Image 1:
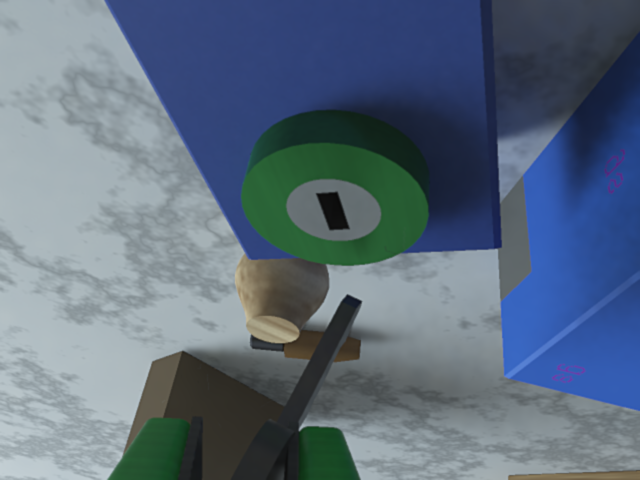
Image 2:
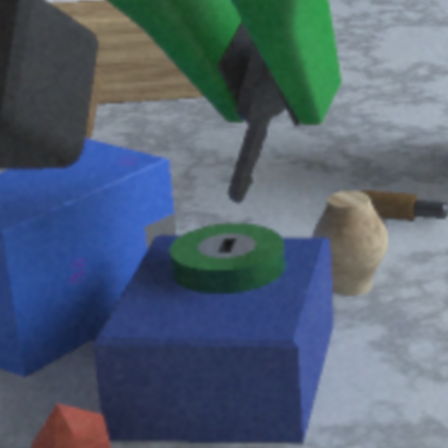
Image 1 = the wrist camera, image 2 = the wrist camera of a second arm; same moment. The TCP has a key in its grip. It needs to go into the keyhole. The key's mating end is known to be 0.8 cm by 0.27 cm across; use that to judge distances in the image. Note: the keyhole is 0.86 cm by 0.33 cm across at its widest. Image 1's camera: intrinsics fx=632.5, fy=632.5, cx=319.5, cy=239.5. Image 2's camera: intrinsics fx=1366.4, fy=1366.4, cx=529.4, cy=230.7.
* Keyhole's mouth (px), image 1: (333, 211)
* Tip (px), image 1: (354, 300)
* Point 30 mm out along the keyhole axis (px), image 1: (304, 403)
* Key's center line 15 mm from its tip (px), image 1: (312, 380)
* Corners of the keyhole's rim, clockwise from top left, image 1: (315, 192), (337, 191), (350, 229), (329, 230)
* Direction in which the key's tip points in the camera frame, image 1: [0.44, -0.75, 0.48]
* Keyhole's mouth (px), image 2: (227, 245)
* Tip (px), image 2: (236, 200)
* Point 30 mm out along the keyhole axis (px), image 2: (218, 131)
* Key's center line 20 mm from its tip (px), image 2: (257, 132)
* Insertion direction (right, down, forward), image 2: [-0.02, 0.91, 0.41]
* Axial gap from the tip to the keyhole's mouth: 5.4 mm
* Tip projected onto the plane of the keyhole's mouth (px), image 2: (237, 219)
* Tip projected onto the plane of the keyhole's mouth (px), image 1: (357, 273)
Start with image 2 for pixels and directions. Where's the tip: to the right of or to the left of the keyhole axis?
Right
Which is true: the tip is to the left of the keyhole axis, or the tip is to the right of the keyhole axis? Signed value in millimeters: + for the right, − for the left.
+3.1
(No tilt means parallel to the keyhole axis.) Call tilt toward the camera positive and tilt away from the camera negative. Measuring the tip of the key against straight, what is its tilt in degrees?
-5.0°
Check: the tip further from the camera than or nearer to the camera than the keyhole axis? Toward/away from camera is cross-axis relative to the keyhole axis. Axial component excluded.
Further
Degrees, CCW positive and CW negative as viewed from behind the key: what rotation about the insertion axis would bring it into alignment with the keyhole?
19.1°
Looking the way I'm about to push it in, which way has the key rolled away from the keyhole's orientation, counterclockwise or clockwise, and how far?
Clockwise, 19.1°.
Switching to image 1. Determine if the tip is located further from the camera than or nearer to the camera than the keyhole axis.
Further
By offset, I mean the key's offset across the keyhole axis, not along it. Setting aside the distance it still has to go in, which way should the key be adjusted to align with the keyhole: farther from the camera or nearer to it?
Nearer
